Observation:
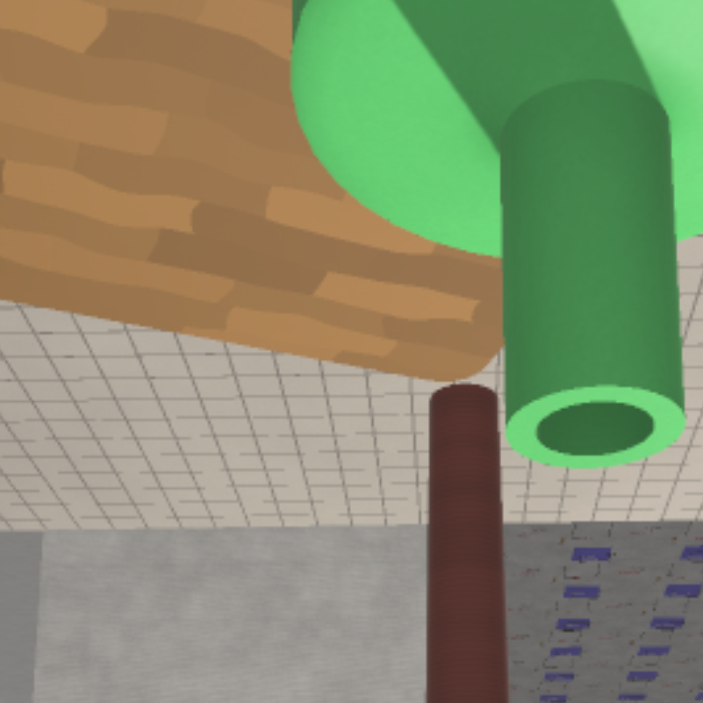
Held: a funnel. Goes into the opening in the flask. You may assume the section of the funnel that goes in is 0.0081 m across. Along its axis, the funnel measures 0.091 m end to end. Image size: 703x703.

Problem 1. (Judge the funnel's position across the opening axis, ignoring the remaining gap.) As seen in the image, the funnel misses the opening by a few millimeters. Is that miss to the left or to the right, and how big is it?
To the left, 12.7 mm
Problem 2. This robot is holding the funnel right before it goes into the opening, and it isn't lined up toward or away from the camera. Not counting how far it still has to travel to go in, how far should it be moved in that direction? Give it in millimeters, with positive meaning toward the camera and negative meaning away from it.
-12.1 mm
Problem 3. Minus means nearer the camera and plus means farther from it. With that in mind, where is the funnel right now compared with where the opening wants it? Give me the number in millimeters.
-12.1 mm
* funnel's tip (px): (463, 400)
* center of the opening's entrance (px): (594, 429)
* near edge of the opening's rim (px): (596, 401)
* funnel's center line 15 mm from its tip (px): (465, 550)
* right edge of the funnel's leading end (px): (498, 398)
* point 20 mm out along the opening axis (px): (601, 616)
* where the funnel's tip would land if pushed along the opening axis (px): (463, 377)
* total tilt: 0 degrees
